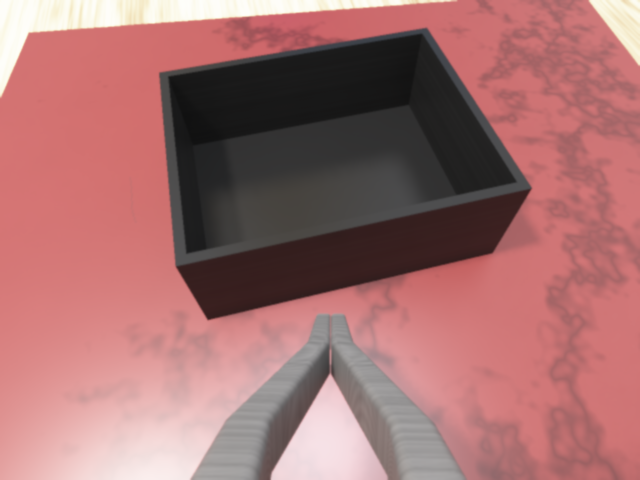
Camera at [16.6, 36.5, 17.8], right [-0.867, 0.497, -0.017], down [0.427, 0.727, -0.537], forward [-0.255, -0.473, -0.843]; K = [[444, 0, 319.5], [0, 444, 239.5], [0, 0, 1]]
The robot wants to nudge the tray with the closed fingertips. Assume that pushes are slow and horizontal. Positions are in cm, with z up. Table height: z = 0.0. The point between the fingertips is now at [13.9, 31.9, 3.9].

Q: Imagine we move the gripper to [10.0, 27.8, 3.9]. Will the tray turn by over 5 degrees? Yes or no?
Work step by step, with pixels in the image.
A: The push goes from [330, 330] to [362, 197].
In the image, it goes mostly up.
The center of mass is at [325, 172]. Projected to the push's height, it's at [325, 138].
The push's line passes right of the center of mass.
Pushing up, right of the center of mass, turns it counterclockwise.
Answer: Yes

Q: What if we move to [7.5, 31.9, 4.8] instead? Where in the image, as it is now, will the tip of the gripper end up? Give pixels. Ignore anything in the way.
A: [488, 233]
